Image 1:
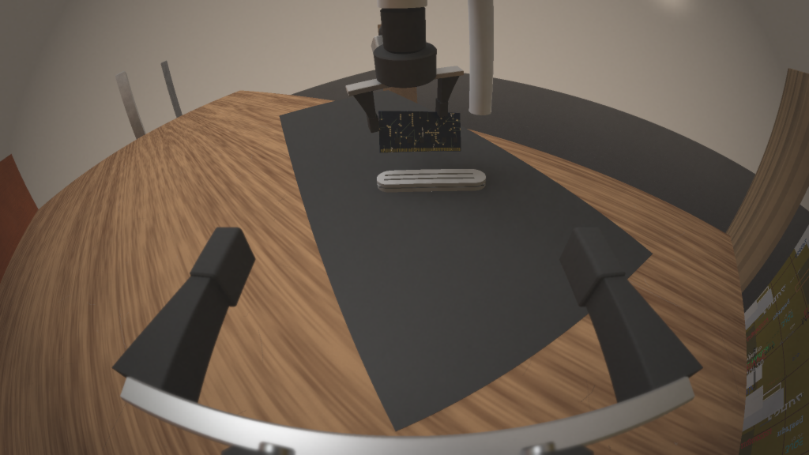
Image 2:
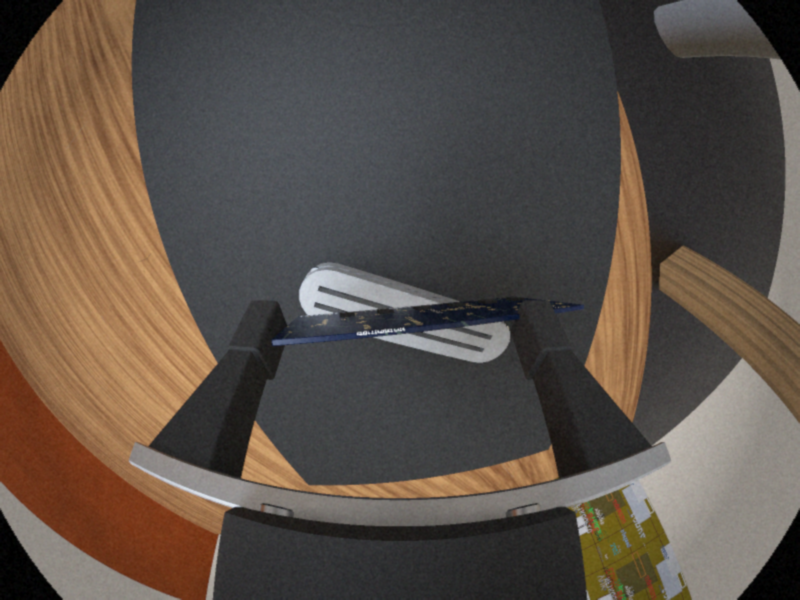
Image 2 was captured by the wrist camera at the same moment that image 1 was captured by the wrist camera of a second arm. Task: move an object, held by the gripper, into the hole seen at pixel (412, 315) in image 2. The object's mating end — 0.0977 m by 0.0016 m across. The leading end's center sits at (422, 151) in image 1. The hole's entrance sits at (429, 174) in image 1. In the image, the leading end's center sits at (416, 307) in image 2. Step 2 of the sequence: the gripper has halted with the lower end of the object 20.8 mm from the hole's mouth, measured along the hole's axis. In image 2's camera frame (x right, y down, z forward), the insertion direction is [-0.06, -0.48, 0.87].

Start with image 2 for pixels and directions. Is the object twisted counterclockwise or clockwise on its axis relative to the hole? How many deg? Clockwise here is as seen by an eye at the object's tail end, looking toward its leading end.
counterclockwise, 21°
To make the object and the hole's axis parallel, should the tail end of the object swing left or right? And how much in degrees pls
left, 13°
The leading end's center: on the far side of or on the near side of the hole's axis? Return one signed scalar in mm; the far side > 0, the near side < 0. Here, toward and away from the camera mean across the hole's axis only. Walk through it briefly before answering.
Image 2: leading end at (416, 307), hole at (412, 315)
Image 1: leading end at (422, 151), hole at (429, 174)
Let g be the gap along the axis, d the offset away from image 2's camera, and s the offset to the right in image 2
s ≈ 2.4 mm
In image 2 it looks -3.1 mm out along the axis: 0.54 g + 0.84 d - 0.01 s = -3.1
In image 1 it looks 25.7 mm out along the axis: 0.87 g - 0.42 d + 0.27 s = 25.7
Solving: g = 20.6 mm, d = -16.9 mm
Final answer: -16.9
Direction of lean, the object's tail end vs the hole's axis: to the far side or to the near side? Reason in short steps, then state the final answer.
Leading end at (416, 307)
30 mm back along its center line: (440, 316)
If it were straight, that would be at (426, 352)
The difference has a component of 27.0 px to the near side
At about 2.44 px/mm, that's 27.0 / 2.44 = 11.1 mm
Its tail end leans asin(11.1 / 30) = 22° that way, so its leading end points to the far side
Final answer: near side
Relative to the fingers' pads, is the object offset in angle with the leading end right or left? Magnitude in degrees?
left, 12°
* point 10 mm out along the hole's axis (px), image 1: (428, 166)
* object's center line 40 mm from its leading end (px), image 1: (421, 116)
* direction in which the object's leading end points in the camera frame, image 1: [0.03, 0.97, 0.24]
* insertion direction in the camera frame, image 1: [0.06, 0.77, 0.64]
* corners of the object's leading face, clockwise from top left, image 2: (304, 315), (508, 297), (508, 300), (304, 319)
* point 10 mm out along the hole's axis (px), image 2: (414, 326)
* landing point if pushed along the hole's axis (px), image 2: (411, 286)
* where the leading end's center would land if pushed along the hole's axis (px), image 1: (422, 167)
